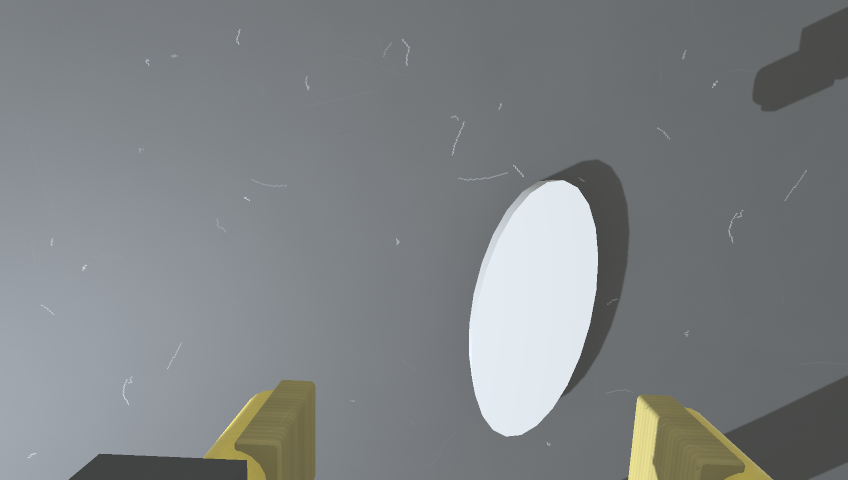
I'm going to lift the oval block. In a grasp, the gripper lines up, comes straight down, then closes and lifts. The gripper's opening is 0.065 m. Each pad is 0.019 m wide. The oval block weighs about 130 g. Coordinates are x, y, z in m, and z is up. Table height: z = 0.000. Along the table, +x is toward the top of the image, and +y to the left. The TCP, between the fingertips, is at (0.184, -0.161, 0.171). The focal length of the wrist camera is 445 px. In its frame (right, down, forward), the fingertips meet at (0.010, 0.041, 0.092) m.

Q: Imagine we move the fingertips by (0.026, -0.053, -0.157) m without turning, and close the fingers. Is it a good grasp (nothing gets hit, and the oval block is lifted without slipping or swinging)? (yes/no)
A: yes

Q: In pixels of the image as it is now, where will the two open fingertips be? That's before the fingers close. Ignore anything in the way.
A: (486, 224) and (606, 228)

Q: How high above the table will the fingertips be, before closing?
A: 0.014 m
